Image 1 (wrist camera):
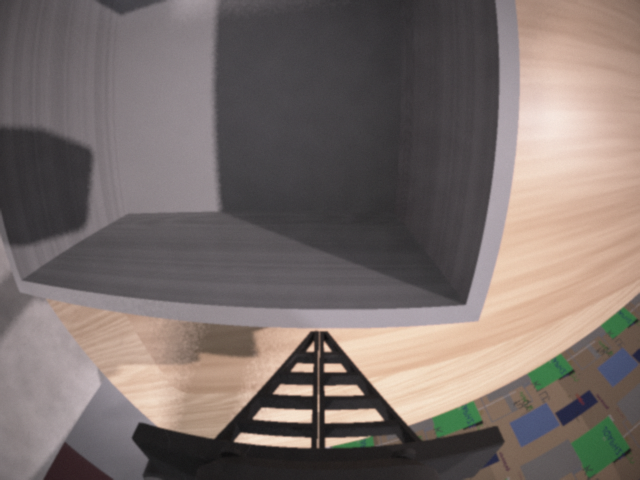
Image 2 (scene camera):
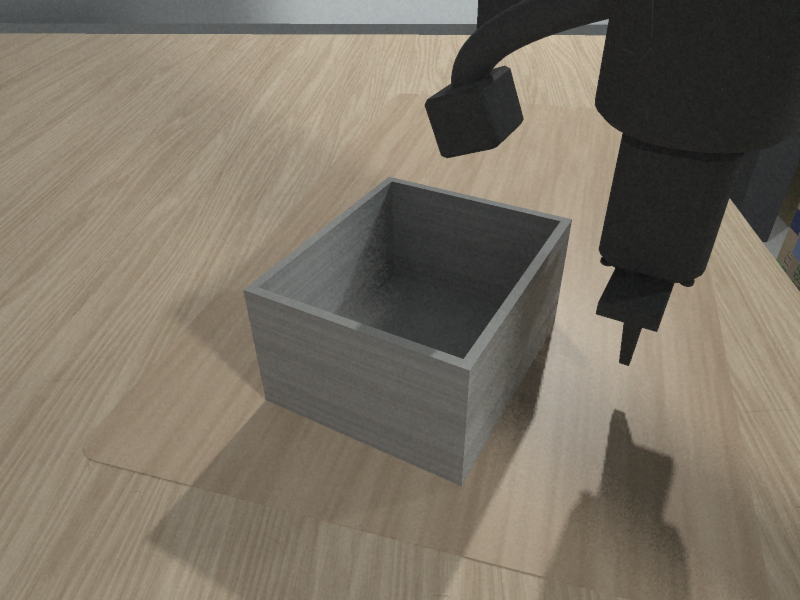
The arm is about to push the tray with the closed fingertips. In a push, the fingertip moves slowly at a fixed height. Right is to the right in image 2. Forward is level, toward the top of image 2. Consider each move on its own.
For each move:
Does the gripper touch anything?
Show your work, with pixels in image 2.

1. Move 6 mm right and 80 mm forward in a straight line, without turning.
Path of the gripper's tip: (625, 360) to (593, 258)
Height above the table: 16 mm to 16 mm
Nothing is in the way.
Answer: No.

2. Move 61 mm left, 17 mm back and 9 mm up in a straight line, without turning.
Path of the gripper's tip: (625, 360) to (489, 375)
Height above the table: 16 mm to 25 mm
After 52 mm, a finger hits the tray at (518, 297).
Answer: Yes.

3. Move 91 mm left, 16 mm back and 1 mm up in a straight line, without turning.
Path of the gripper's tip: (625, 360) to (412, 387)
Height above the table: 16 mm to 17 mm
After 46 mm, a finger hits the tray at (525, 287).
Answer: Yes.
